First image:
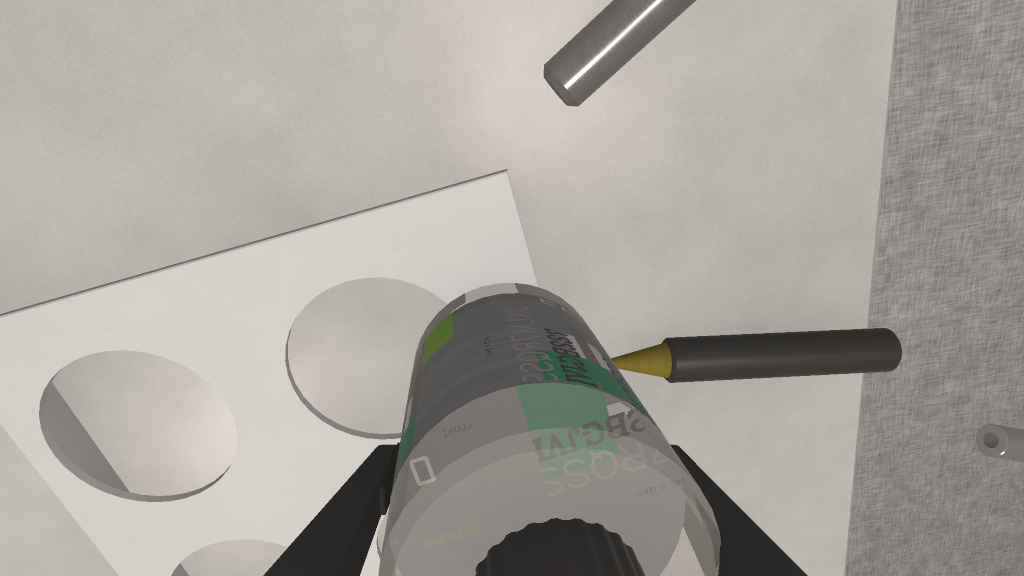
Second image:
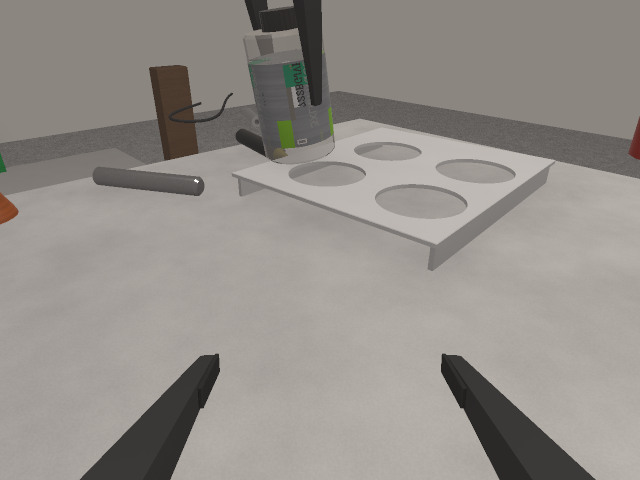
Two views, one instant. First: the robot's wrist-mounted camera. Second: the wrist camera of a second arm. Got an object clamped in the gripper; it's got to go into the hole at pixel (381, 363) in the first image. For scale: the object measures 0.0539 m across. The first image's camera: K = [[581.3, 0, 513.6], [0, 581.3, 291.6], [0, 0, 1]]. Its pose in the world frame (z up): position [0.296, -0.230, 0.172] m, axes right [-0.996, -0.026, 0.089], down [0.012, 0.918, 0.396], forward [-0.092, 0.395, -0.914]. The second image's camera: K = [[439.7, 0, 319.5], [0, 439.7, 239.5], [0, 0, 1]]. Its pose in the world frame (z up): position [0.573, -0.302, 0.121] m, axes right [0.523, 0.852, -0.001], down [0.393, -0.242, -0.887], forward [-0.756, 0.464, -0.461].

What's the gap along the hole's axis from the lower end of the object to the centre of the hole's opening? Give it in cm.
0.64 cm
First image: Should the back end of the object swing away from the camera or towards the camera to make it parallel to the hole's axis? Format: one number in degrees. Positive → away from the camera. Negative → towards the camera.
+8
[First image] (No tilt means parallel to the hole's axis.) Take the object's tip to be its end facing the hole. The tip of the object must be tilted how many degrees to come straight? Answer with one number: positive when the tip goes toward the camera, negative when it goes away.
+8°
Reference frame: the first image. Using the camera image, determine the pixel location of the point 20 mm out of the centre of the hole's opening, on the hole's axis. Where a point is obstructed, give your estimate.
(372, 401)
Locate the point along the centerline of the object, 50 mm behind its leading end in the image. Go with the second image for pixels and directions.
(290, 84)
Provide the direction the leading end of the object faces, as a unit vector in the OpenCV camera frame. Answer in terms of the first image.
[-0.10, -0.27, 0.96]
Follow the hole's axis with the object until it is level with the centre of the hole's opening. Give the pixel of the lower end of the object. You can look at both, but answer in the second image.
(300, 159)
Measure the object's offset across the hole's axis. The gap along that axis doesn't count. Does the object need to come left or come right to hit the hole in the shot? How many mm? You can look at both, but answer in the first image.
Left, 36.9 mm
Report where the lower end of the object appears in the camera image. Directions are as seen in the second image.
(300, 151)
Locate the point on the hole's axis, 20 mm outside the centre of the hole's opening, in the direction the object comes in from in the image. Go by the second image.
(327, 145)
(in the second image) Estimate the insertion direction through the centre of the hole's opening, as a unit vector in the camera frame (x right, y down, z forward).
[0.00, 0.89, 0.46]
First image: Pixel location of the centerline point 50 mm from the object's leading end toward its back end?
(527, 462)
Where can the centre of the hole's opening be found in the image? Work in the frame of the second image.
(327, 172)
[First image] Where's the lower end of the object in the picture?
(506, 369)
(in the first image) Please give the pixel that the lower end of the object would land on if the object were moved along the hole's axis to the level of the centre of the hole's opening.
(505, 358)
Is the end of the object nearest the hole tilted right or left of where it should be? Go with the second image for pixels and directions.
right
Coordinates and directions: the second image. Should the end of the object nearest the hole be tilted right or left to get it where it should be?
left
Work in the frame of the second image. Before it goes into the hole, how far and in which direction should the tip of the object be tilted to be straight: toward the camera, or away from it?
4° toward the camera
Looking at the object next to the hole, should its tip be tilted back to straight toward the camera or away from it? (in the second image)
Its tip should be tilted back toward the camera.
